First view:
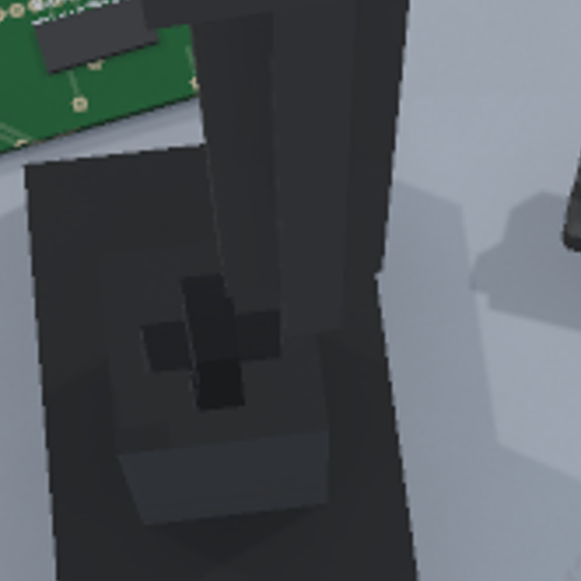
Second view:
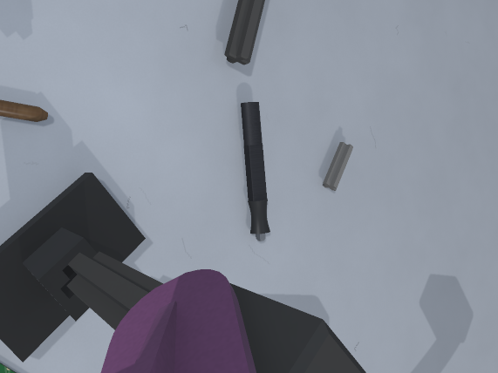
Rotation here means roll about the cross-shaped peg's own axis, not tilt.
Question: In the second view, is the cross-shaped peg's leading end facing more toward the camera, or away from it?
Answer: away
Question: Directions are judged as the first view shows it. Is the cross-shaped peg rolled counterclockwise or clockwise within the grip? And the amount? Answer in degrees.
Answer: 10° counterclockwise
